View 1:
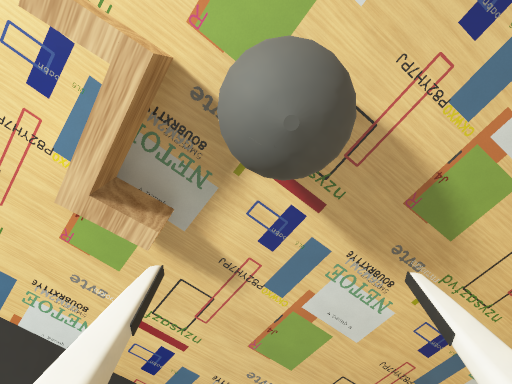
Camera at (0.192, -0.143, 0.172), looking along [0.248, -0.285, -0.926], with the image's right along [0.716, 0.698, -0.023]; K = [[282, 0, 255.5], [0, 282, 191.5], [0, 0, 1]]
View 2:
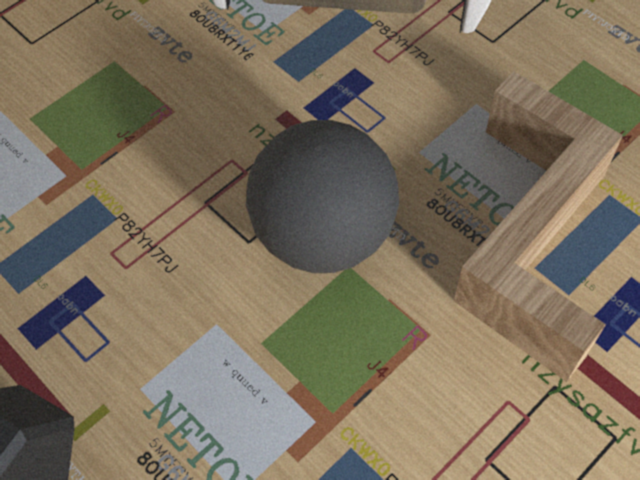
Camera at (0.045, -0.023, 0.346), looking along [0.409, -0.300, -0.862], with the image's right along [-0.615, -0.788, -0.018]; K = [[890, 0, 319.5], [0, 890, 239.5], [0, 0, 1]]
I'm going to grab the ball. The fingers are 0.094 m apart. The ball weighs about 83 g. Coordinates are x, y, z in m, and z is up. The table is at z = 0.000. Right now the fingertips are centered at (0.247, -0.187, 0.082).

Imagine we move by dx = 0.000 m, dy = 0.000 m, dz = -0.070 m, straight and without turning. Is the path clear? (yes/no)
yes

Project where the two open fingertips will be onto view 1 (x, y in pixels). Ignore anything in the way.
(200, 198) and (352, 201)

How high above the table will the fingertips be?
0.011 m

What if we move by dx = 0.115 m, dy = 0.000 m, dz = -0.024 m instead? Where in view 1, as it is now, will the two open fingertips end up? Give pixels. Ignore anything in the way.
(338, 360) and (504, 365)

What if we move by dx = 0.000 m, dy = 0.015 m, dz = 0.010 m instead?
(181, 262) and (457, 269)

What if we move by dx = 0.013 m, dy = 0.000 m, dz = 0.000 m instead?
(188, 288) and (424, 294)
